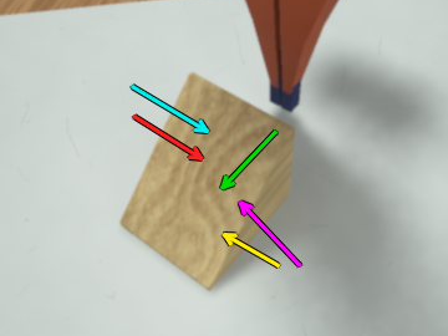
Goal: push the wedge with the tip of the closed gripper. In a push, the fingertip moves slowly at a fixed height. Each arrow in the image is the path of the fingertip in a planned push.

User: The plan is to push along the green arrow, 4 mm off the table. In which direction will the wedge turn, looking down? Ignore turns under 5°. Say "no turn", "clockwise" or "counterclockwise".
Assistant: no turn
